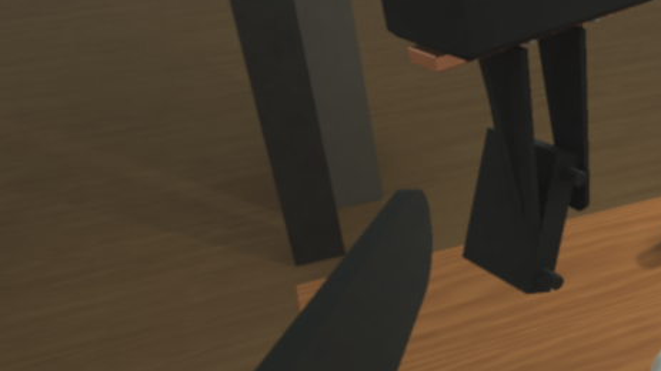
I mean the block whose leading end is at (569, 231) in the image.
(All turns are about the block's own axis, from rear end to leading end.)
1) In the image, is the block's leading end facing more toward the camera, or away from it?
Toward

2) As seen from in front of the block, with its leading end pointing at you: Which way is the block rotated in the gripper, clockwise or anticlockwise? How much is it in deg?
25° clockwise
